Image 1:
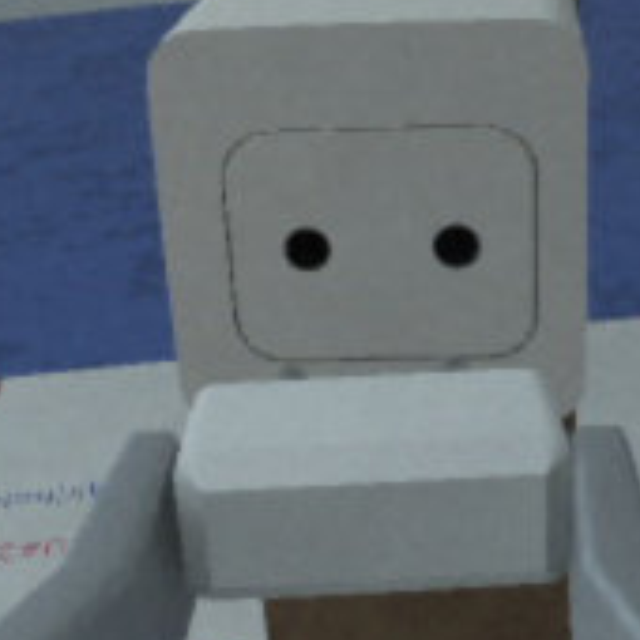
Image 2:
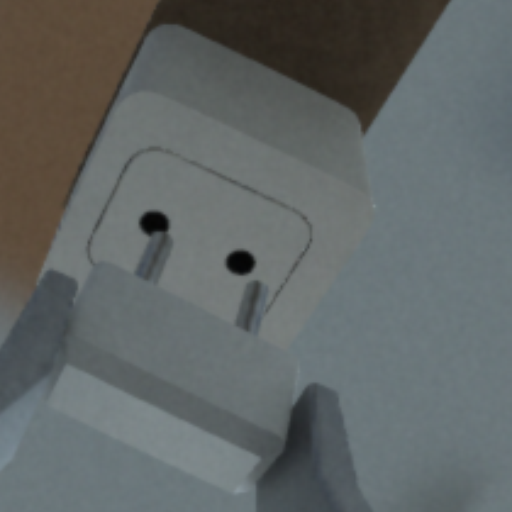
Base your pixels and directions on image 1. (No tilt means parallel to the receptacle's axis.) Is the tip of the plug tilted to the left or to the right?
The tip is tilted to the left.
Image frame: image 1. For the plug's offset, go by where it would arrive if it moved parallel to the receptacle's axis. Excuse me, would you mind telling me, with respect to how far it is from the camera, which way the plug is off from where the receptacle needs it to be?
Too far from the camera
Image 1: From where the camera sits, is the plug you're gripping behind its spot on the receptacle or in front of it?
Behind
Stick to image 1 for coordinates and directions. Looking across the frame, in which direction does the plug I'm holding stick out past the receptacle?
To the right.
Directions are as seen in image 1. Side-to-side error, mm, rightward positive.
1.8 mm
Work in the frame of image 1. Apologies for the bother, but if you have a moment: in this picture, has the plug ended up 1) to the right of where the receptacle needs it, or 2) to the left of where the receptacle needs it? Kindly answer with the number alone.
1
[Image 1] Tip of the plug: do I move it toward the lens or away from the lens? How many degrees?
Toward the lens, 8°
